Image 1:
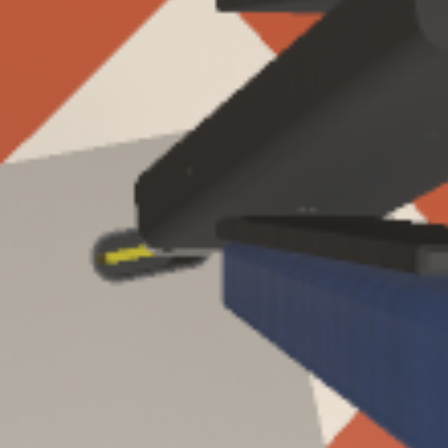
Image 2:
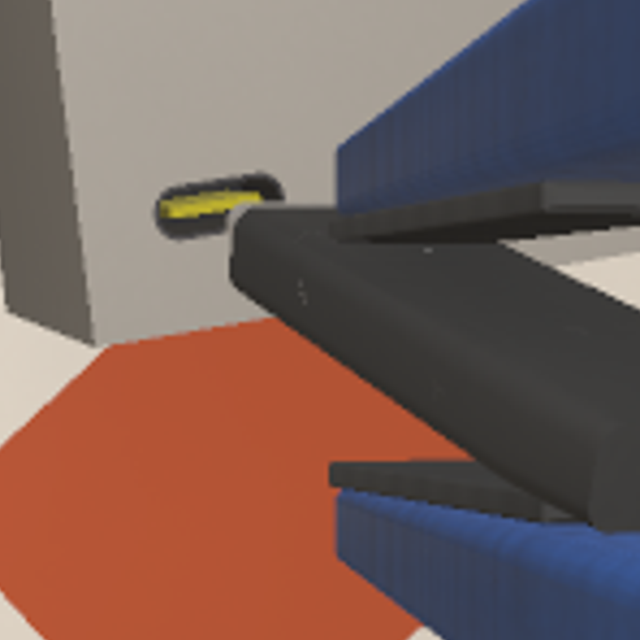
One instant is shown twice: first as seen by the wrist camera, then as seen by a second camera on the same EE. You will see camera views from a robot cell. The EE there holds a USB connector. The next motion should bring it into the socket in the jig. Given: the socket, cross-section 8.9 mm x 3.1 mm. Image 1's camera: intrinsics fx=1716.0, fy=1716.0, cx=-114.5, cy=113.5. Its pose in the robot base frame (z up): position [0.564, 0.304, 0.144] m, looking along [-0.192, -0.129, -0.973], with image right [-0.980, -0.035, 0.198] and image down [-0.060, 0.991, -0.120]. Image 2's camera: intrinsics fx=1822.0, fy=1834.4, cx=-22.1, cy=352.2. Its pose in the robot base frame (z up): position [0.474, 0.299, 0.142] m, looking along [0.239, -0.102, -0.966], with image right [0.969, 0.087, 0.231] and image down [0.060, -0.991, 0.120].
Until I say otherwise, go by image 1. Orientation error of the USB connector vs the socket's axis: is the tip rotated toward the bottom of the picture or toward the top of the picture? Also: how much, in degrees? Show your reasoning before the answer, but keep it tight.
Tip at (198, 236)
30 mm back along its center line: (397, 100)
If it were straight, that would be at (423, 206)
The difference has a component of 109.2 px toward the top of the picture
At about 19.82 px/mm, that's 109.2 / 19.82 = 5.5 mm
Its back end leans asin(5.5 / 30) = 11° that way, so its tip points toward the bottom of the picture
Answer: 11° down
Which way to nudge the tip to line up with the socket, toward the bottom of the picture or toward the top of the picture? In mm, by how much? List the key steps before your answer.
Tip at (198, 236), socket at (152, 249)
Gap along the axis ≈ 10.3 mm
Pushed straight in, it lands at (145, 243)
Its miss has a component of 7.3 px toward the top of the picture
Scale that way ≈ 13.74 px/mm
Offset = 7.3 / 13.74 = 0.5 mm
Answer: 0.5 mm down
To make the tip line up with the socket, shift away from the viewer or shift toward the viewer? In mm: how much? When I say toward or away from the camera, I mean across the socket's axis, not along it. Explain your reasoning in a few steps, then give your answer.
Image 1: tip at (198, 236), socket at (152, 249)
Image 2: tip at (285, 221), socket at (219, 206)
Let g be the gap along the axis, d the offset away from image 1's camera, and s the offset downward in image 1
s ≈ -0.5 mm
In image 1 it looks 3.1 mm out along the axis: 0.35 g + 0.94 d + 0.01 s = 3.1
In image 2 it looks 4.2 mm out along the axis: 0.36 g - 0.92 d - 0.18 s = 4.2
Solving: g = 10.2 mm, d = -0.5 mm
Answer: 0.5 mm away
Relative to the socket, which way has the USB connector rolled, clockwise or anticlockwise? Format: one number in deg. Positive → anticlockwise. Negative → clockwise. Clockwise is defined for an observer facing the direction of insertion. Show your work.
Across its tip, its midline runs from (196, 218) to (200, 254)
Matched to the socket, that would run from (193, 218) to (203, 254)
So it's rolled about 10° clockwise
Answer: -10
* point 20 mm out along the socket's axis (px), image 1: (266, 236)
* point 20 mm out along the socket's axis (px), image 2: (343, 221)
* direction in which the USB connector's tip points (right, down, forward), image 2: [-0.25, -0.30, 0.92]
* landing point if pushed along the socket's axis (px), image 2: (226, 213)
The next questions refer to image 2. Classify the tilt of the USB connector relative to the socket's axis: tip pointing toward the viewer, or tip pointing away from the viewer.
toward
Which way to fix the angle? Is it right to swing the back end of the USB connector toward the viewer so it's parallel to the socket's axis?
yes
